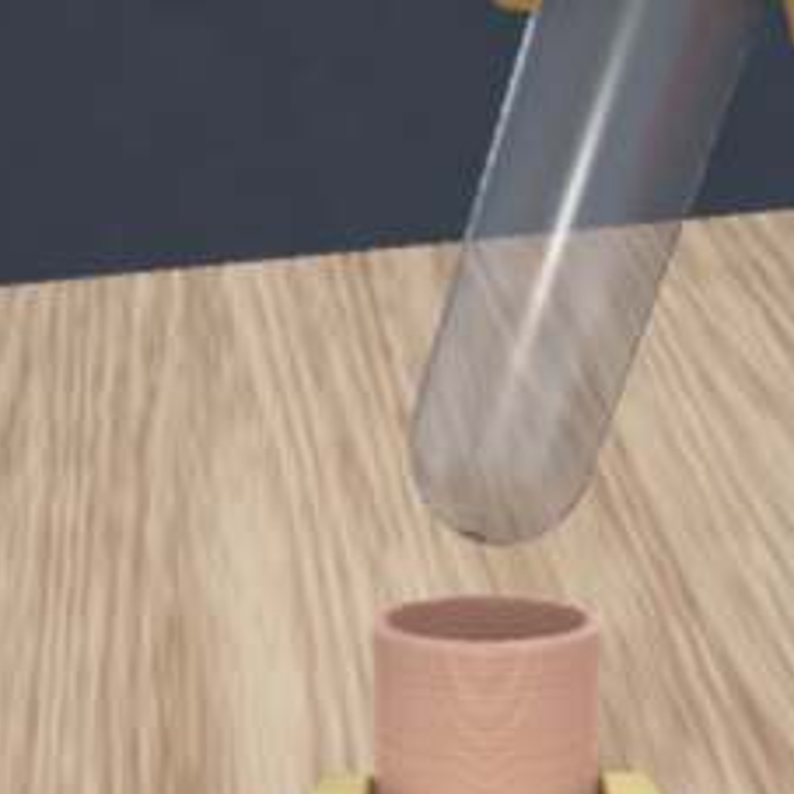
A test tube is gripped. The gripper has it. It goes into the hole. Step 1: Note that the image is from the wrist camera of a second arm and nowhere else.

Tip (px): (472, 536)
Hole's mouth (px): (486, 617)
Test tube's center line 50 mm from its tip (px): (588, 186)
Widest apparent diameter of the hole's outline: 202 px
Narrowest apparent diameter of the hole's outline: 45 px
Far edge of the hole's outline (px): (485, 596)
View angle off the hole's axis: 77°
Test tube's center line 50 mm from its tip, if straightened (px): (470, 166)
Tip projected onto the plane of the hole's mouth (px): (472, 610)
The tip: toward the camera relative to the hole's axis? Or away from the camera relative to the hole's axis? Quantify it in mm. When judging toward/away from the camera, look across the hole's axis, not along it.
Can't tell exactly from this view: somewhere between 4.0 mm toward and 7.0 mm away. I'd look again from closer, or from another side.
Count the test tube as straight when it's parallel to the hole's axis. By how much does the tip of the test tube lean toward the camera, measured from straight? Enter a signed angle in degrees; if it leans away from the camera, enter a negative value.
-4°
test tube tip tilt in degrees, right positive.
-19
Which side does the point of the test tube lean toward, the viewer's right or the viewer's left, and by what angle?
The viewer's left, 19°
